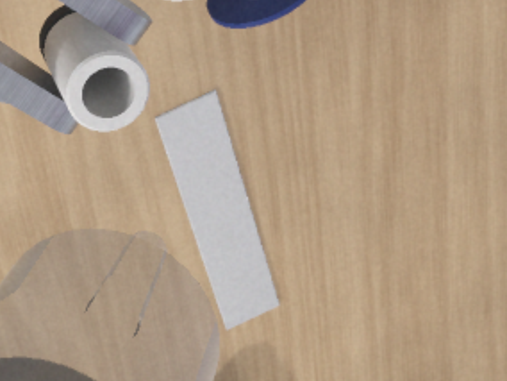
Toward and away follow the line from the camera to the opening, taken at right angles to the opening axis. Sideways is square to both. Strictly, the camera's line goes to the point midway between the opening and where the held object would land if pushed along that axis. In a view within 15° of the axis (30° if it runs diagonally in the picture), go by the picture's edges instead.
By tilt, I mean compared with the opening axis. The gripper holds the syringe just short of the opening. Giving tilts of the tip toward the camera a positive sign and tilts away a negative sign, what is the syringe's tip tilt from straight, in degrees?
-15°
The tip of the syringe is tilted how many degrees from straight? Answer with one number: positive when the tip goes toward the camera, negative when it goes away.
-15°
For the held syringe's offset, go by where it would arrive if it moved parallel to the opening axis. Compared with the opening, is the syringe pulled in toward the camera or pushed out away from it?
Pushed out
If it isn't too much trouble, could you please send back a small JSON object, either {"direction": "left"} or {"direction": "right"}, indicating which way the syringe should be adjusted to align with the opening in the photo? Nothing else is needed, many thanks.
{"direction": "right"}
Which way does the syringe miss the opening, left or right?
left
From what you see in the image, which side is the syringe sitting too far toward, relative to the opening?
The left
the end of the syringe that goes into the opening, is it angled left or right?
right
